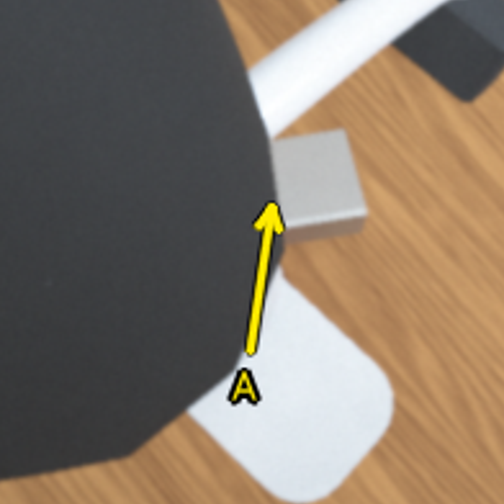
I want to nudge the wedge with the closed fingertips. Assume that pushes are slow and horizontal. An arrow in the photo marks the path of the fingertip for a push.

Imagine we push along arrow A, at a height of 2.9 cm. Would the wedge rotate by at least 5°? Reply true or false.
true
